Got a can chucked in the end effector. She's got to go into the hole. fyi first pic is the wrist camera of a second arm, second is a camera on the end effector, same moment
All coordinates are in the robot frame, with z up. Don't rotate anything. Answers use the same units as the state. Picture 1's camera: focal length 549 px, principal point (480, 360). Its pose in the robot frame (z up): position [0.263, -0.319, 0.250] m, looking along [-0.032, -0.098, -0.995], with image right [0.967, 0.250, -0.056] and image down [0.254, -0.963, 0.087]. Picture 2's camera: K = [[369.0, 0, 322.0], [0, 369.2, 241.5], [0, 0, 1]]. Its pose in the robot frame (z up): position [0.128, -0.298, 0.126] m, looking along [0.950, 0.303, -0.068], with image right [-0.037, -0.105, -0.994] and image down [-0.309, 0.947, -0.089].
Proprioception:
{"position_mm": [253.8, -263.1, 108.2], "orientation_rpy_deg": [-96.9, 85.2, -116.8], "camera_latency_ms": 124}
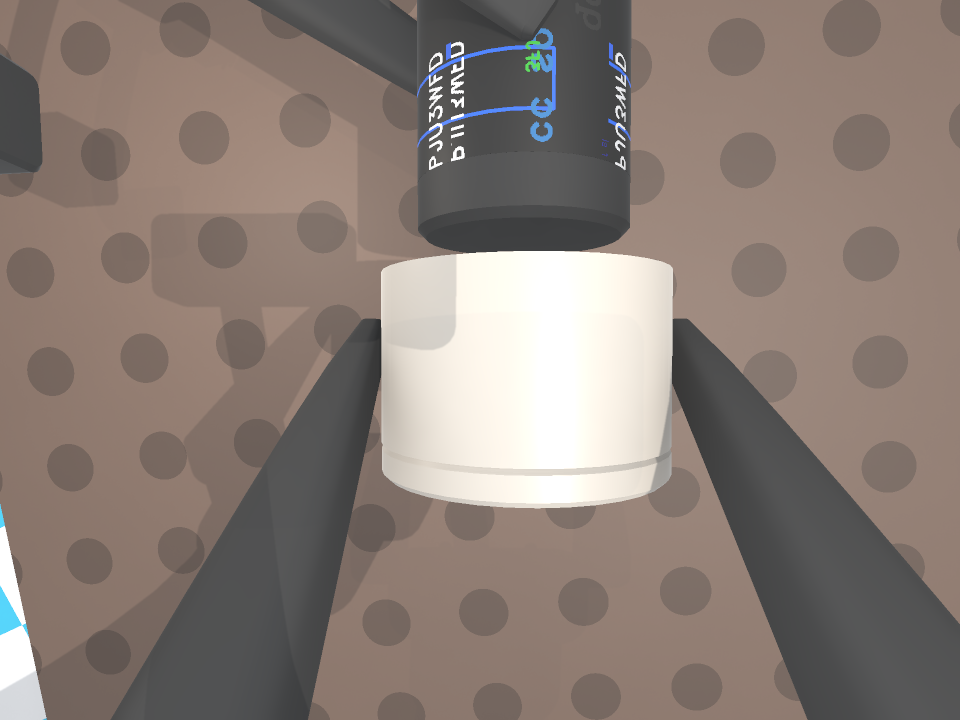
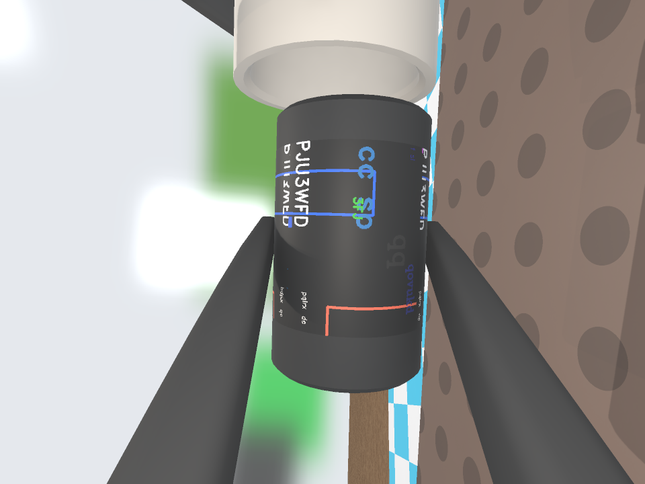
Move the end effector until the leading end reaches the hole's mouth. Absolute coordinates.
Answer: [256.4, -272.1, 115.8]
